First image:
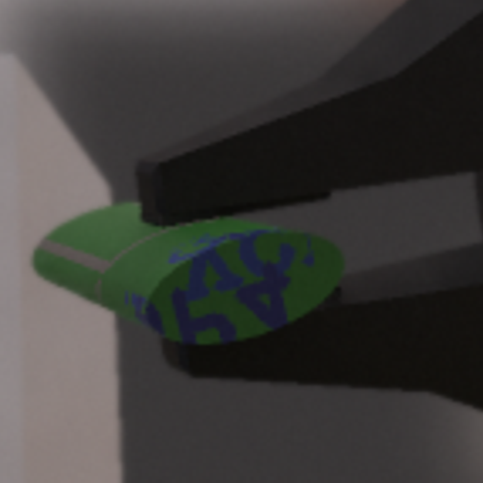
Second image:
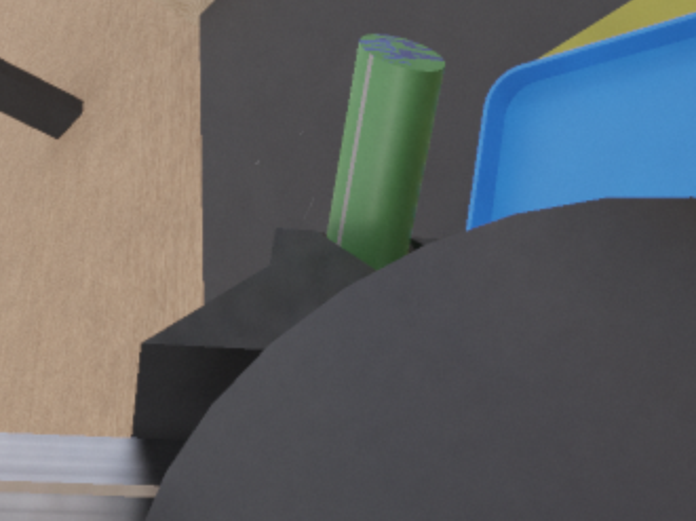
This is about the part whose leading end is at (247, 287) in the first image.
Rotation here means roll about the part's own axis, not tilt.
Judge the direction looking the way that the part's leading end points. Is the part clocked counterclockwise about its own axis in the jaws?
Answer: no
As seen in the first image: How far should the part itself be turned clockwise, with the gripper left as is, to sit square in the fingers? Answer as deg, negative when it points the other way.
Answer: +5.8
